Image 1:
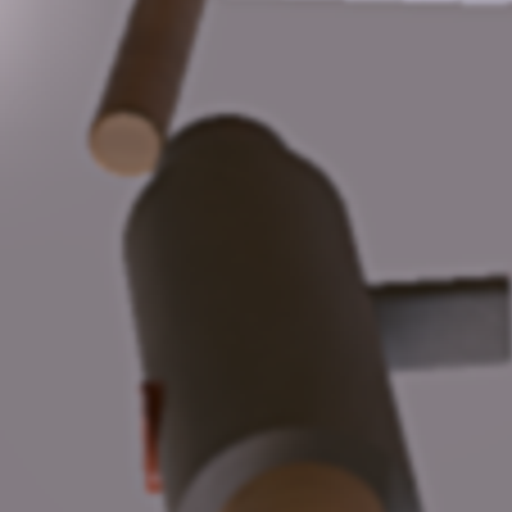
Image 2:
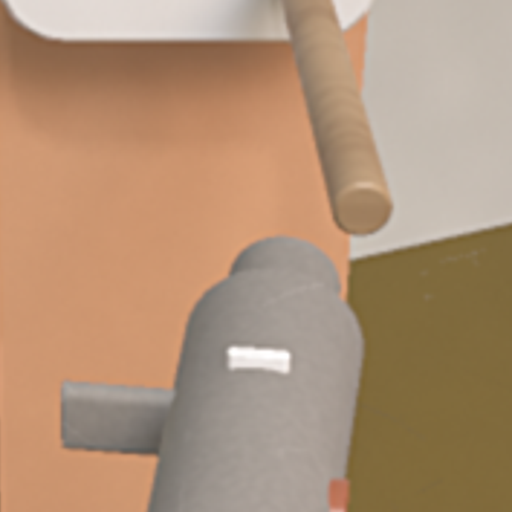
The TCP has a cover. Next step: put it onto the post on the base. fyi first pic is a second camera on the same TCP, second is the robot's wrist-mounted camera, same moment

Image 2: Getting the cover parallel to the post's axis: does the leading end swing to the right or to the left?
Left
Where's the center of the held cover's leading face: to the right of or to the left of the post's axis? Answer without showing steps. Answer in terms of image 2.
Left
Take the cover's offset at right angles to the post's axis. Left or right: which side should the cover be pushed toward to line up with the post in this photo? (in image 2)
right
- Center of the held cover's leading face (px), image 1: [223, 178]
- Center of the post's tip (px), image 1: [126, 144]
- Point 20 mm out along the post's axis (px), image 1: [84, 277]
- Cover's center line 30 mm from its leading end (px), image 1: [270, 401]
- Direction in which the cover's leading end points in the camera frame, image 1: [-0.14, -0.43, 0.89]
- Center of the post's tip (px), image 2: [362, 211]
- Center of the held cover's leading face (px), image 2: [284, 283]
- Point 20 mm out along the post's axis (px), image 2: [394, 329]
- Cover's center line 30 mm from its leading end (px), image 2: [247, 490]
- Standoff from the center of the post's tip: 9.1 mm
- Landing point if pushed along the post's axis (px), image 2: [274, 232]
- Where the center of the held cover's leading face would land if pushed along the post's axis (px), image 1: [236, 121]
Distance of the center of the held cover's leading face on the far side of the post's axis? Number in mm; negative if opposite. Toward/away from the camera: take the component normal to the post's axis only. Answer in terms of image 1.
-3.9
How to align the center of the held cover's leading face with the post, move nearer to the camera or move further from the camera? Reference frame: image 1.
Further
